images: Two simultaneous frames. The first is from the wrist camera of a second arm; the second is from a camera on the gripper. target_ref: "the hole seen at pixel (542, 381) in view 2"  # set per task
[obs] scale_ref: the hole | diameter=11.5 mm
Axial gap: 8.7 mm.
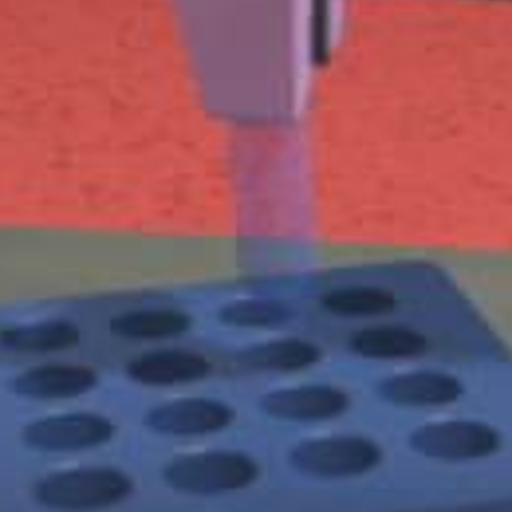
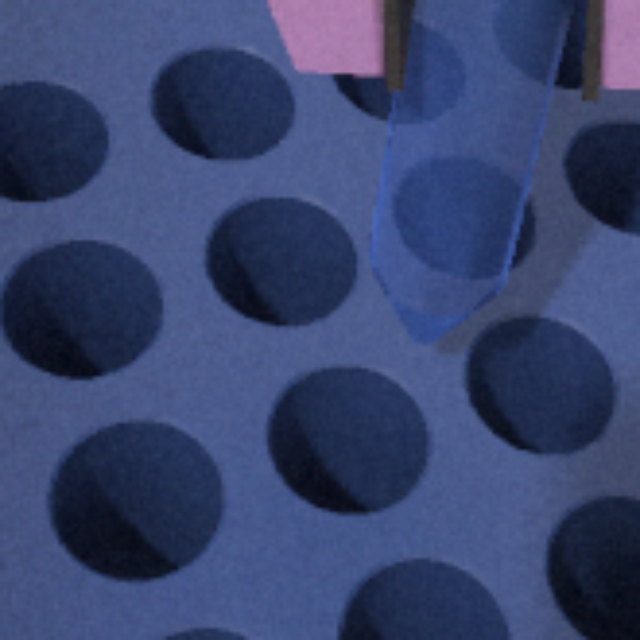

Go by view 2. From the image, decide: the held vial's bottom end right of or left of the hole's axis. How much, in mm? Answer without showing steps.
left, 9.3 mm

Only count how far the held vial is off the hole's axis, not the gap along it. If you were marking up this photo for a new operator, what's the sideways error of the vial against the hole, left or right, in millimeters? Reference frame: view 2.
Left, 9.3 mm

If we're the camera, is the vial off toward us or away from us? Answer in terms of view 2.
toward us

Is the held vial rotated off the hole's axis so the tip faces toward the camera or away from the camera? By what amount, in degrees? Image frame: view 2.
toward, 1 deg

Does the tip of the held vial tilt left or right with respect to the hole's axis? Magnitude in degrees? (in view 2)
right, 5 deg

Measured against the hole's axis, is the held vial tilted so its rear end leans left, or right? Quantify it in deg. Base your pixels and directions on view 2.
left, 5 deg
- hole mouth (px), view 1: (279, 353)
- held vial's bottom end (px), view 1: (281, 326)
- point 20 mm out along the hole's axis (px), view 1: (276, 217)
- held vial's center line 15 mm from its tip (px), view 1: (272, 222)
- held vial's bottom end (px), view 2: (424, 329)
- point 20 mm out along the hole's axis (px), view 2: (608, 228)
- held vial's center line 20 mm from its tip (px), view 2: (461, 148)
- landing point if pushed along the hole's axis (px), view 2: (402, 394)
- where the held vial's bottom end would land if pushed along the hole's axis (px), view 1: (282, 386)
